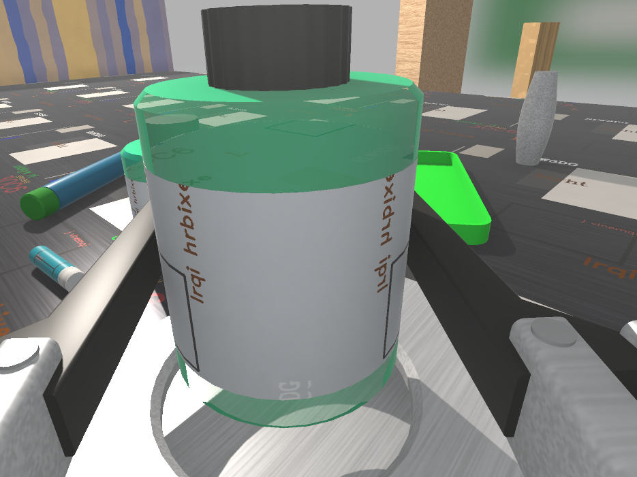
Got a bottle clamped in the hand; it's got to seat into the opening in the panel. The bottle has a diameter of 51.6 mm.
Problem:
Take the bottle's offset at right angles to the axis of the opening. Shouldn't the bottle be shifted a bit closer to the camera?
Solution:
Yes
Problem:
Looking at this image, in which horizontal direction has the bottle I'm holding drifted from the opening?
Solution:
To the right.
